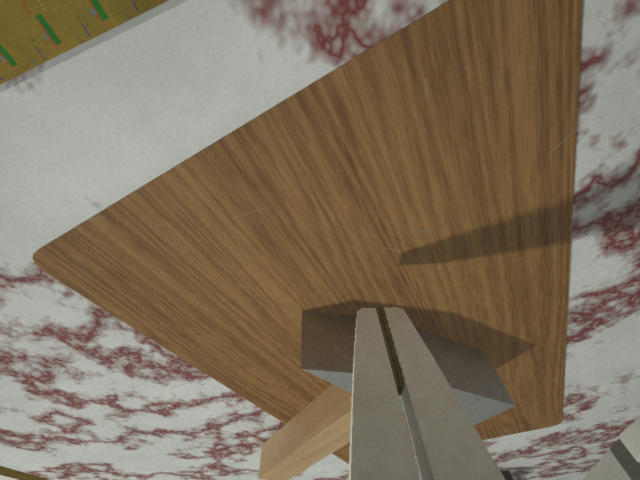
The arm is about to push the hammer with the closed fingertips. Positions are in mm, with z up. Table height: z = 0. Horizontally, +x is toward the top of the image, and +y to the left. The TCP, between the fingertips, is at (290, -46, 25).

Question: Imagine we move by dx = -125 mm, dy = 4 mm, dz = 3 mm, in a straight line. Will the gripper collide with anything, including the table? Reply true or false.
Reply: true

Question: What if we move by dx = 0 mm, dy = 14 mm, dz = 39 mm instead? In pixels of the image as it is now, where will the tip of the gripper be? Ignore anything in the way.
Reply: (358, 424)

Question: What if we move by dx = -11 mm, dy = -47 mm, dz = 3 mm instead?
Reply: (487, 330)
